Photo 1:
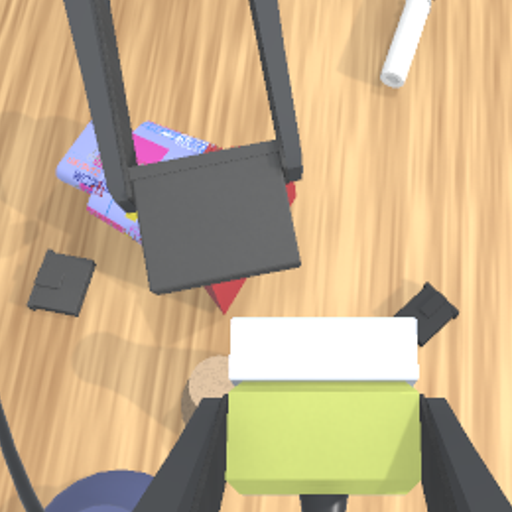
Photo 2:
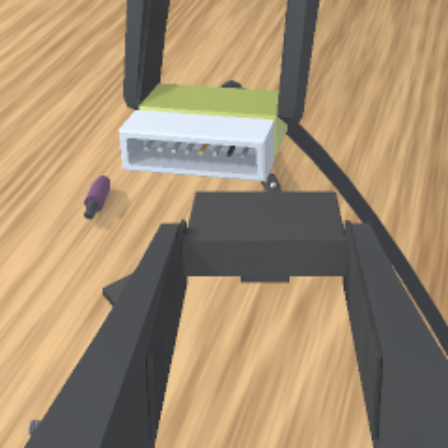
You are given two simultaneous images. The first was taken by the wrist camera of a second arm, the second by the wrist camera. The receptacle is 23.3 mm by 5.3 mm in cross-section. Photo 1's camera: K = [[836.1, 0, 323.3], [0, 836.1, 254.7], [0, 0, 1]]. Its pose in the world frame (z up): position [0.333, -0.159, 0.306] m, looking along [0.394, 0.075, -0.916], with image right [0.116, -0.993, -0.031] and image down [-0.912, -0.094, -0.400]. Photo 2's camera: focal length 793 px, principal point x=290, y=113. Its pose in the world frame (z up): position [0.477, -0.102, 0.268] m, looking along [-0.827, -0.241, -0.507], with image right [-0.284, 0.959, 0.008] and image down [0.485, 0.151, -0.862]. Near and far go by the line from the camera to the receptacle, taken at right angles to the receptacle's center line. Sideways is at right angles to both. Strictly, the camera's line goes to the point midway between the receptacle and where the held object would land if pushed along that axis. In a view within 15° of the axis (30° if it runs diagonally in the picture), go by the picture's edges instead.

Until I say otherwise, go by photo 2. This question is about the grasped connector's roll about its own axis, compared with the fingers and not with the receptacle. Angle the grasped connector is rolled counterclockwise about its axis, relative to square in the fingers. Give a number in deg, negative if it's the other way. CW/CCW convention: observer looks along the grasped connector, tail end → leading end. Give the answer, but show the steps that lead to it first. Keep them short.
Across its leading end, its midline runs from x=195, y=204 to x=335, y=205
Square in the fingers, that would run from x=195, y=204 to x=335, y=205
So it's rolled about 0°
So: 0

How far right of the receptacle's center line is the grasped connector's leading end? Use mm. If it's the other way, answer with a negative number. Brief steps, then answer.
Leading end at x=265, y=205, receptacle at x=191, y=156
Gap along the axis ≈ 7.6 mm
Pushed straight in, it lands at x=274, y=182
Its miss has a component of 86.2 px right
Scale that way ≈ 5.78 px/mm
Offset = 86.2 / 5.78 = 14.9 mm
So: 14.9

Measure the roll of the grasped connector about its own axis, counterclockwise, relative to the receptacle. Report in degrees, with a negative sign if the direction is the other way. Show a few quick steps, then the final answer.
Across its leading end, its midline runs from x=195, y=204 to x=335, y=205
Matched to the receptacle, that would run from x=195, y=205 to x=335, y=204
So it's rolled about 1° clockwise
So: -1

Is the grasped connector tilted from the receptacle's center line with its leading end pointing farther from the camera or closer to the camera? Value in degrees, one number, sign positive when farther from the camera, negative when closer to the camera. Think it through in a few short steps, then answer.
Leading end at x=265, y=205
10 mm back along its center line: x=265, y=230
If it were straight, that would be at x=252, y=238
The difference has a component of 11.4 px closer to the camera
At about 5.48 px/mm, that's 11.4 / 5.48 = 2.1 mm
Its tail end leans asin(2.1 / 10) = 12° that way, so its leading end points farther from the camera
So: 12
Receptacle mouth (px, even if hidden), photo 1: x=323, y=322
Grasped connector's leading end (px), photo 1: x=227, y=279
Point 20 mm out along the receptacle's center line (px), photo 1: x=323, y=194
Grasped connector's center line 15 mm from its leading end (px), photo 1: x=210, y=185
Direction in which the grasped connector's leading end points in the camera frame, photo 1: [0.20, 0.97, -0.16]
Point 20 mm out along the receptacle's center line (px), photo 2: x=153, y=216
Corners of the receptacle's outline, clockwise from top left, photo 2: x=126, y=137, x=256, y=147, x=257, y=175, x=128, y=164
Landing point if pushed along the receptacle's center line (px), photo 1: x=225, y=328

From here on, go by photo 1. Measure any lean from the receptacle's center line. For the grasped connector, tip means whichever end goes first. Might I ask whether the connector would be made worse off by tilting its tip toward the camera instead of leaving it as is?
No

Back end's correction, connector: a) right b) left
a

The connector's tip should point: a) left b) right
a
